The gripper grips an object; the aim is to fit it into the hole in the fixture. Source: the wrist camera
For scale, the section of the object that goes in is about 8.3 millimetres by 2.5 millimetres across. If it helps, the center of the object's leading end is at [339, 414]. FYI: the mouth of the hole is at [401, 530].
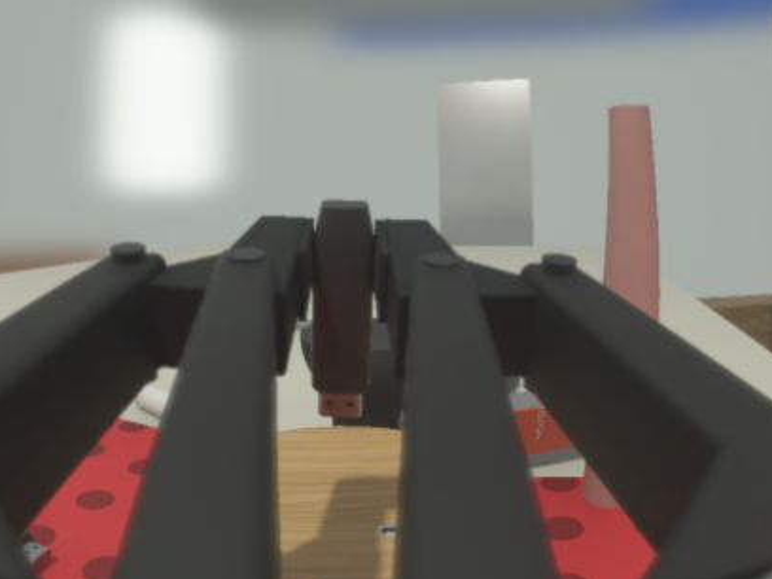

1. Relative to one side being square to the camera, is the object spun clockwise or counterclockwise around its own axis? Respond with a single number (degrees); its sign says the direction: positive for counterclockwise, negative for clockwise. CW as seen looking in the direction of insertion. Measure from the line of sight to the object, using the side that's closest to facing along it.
0

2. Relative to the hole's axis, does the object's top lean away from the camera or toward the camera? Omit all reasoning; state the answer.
Toward

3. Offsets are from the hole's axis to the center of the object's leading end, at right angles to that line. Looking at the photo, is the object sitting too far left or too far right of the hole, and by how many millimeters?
Too far left, 12 mm

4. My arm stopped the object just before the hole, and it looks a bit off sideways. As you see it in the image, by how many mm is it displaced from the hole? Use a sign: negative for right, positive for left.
+12 mm

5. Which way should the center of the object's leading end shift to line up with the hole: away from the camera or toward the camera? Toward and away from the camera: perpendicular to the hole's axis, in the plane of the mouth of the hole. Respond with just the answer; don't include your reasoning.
Away

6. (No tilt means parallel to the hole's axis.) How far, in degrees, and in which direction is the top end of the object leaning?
3° to the right

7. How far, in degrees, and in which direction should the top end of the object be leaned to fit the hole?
3° to the left

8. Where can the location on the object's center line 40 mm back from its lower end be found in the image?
[344, 211]

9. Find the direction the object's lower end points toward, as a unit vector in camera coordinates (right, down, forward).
[-0.03, 0.98, 0.18]

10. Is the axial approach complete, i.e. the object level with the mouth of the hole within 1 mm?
No

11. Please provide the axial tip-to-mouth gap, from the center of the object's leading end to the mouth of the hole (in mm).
29 mm

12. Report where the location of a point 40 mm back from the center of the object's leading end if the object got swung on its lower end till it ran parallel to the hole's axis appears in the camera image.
[335, 205]

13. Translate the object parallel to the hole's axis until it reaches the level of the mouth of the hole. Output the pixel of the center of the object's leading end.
[343, 537]
